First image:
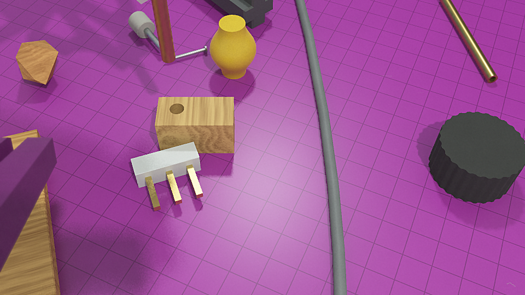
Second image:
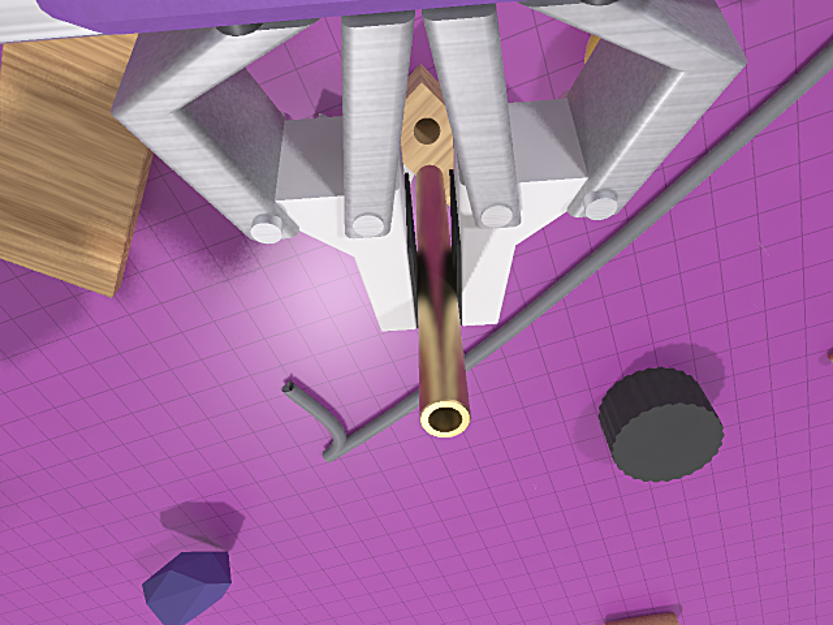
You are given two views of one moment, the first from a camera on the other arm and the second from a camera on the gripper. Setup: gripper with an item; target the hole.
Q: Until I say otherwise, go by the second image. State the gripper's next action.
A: It's lined up and straight, so guide it straight in.
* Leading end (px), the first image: (168, 58)
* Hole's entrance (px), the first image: (176, 108)
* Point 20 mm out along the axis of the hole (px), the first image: (172, 84)
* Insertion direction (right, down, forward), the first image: [-0.01, 0.62, 0.78]
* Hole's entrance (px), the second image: (426, 131)
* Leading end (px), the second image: (429, 178)
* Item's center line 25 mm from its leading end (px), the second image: (432, 218)
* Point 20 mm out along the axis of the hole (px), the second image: (428, 152)
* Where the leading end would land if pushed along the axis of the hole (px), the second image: (426, 132)
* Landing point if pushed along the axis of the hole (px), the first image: (177, 109)
